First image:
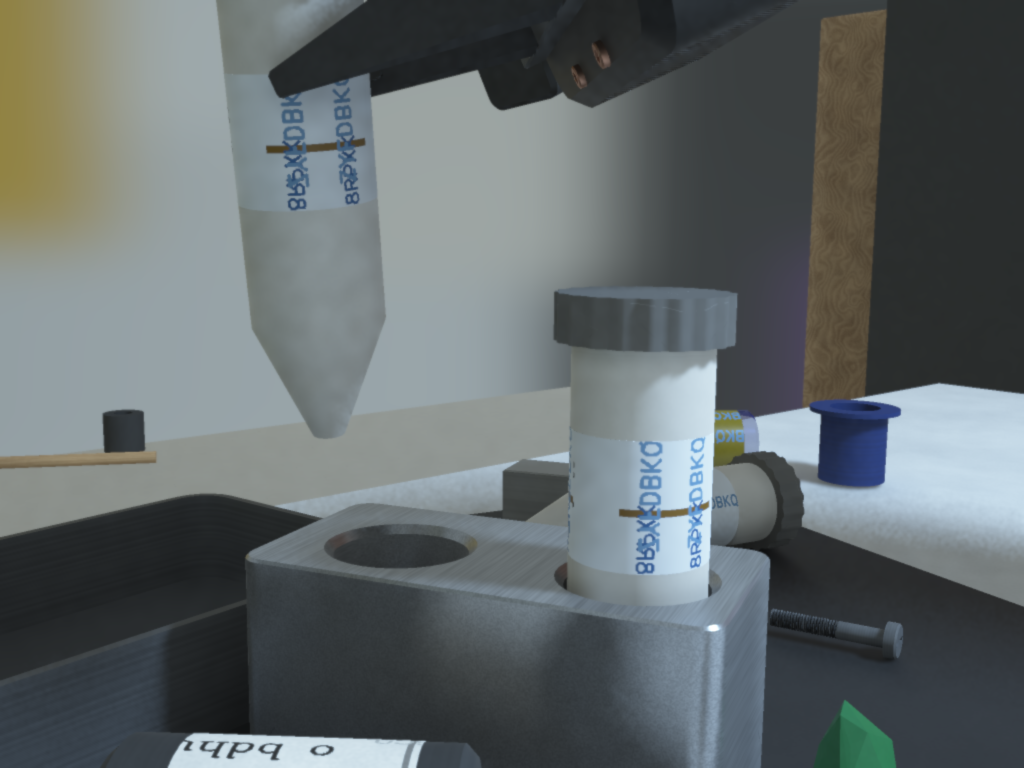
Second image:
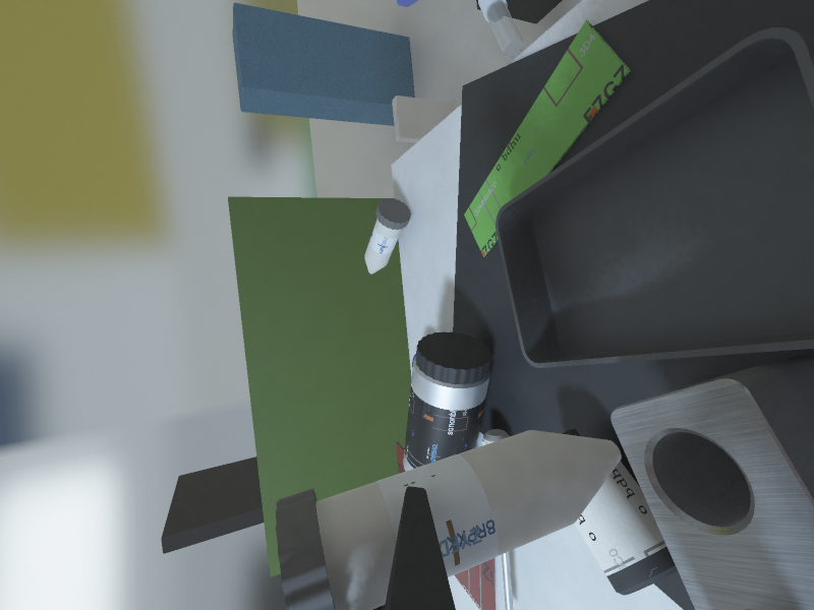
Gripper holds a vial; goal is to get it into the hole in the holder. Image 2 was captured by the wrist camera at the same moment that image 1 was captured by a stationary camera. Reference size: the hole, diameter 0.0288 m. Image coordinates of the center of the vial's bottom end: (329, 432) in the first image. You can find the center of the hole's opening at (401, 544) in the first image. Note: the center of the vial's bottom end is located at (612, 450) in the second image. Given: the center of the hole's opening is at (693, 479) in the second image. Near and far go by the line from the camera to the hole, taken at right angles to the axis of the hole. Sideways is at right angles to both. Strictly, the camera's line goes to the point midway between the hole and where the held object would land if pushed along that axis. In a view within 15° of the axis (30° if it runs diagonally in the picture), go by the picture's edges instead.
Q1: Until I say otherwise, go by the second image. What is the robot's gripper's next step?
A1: Tilt the vial's back end 10.1° to the near side, pivoting on its tip. Move the vial 15.6 mm toward the bottom of the picture. Then slide it straight in.
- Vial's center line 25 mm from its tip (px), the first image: (318, 318)
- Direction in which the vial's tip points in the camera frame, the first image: [0.03, 0.95, 0.32]
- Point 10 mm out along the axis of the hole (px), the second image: (673, 488)
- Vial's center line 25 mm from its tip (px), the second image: (545, 476)
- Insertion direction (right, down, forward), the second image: [0.90, -0.10, 0.41]
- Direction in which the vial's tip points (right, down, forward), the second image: [0.94, -0.20, 0.27]
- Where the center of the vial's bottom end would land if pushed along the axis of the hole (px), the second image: (659, 433)
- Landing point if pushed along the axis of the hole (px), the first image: (330, 540)
